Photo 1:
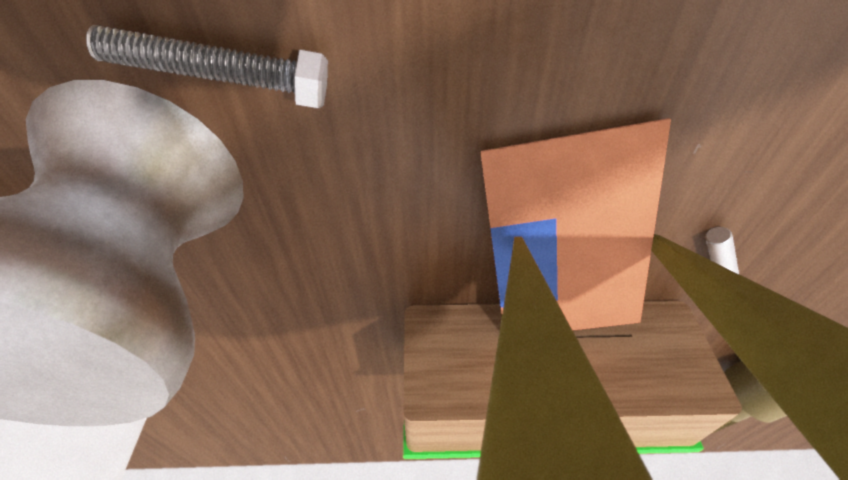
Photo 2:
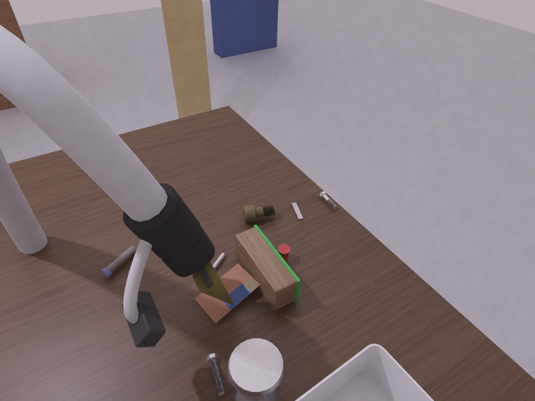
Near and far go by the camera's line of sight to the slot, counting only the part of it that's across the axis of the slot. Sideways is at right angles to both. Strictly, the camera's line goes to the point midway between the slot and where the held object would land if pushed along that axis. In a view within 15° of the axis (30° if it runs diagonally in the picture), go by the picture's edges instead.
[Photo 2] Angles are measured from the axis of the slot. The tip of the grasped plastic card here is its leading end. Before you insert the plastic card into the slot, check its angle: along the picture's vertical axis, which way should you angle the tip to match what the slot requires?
Down
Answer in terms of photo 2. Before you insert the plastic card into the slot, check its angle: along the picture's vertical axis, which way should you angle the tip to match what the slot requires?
Down
